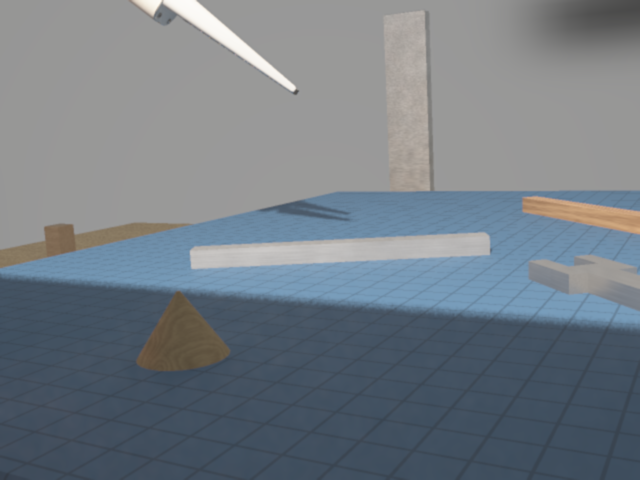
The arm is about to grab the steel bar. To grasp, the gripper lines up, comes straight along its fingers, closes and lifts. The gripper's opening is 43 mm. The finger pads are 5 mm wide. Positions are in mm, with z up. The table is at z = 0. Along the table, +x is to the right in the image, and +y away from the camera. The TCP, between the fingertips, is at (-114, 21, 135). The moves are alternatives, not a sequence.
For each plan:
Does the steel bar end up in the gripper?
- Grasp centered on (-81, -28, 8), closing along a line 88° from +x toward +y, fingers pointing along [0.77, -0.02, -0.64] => Yes.
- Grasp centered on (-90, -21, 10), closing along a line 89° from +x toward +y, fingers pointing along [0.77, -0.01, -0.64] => Yes.
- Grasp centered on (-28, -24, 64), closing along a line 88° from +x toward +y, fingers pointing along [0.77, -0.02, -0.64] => No.
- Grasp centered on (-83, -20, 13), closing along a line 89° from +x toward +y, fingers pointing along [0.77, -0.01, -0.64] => Yes.
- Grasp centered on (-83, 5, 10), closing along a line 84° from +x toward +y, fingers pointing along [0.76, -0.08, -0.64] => No.
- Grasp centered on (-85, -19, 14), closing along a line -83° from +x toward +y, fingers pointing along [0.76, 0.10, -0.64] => Yes.
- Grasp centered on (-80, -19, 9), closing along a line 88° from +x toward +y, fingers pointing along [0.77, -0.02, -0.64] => Yes.
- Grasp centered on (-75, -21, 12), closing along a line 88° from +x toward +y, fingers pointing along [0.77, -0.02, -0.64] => Yes.
